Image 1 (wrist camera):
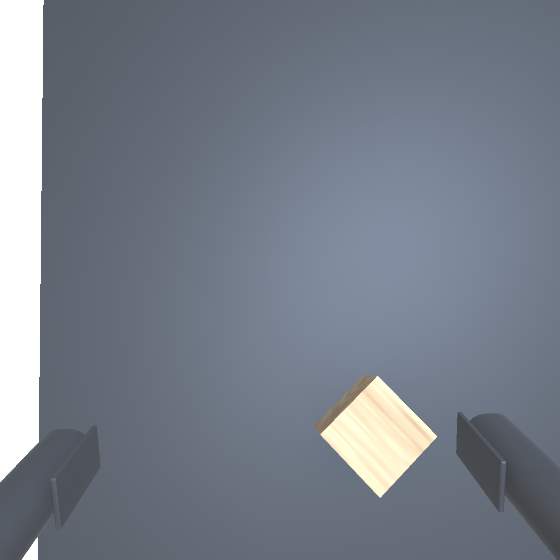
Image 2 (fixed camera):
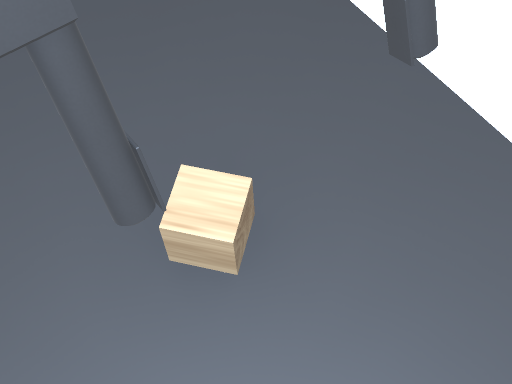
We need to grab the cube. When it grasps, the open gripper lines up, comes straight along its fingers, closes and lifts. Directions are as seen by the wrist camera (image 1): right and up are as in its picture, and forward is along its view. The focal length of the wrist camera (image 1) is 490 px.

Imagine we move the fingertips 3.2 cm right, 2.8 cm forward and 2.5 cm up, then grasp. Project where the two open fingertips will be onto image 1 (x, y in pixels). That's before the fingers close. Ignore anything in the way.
(230, 338) and (524, 328)

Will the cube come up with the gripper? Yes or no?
No
